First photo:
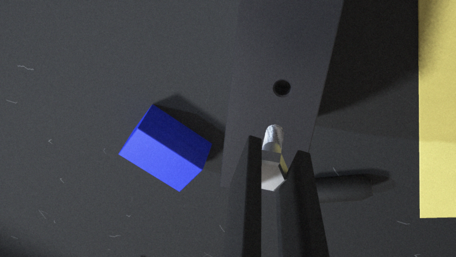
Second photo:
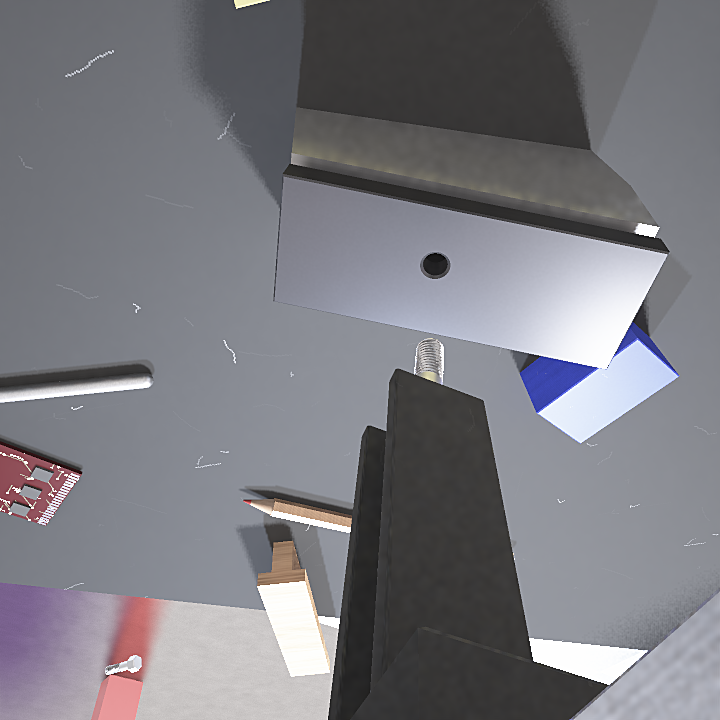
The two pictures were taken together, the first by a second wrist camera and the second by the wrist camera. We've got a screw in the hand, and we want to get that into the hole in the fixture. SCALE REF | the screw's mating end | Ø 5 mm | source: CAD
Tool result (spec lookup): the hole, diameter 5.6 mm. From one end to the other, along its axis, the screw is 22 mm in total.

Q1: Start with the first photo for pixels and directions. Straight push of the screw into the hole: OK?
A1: Yes. It's lined up and straight, so push it straight in.
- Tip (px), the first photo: (274, 132)
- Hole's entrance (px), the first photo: (282, 88)
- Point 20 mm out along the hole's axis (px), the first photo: (278, 112)
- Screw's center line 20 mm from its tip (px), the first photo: (267, 172)
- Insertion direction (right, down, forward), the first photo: [0.19, -0.46, 0.87]
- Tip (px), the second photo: (430, 348)
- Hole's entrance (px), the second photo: (435, 265)
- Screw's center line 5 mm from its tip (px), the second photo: (429, 365)
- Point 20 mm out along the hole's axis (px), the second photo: (432, 312)
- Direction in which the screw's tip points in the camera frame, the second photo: [0.14, -0.59, 0.79]
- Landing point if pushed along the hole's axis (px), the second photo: (435, 265)
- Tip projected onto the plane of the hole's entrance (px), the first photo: (282, 88)

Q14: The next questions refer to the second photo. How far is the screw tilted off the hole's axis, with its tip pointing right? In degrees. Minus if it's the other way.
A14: 0.3
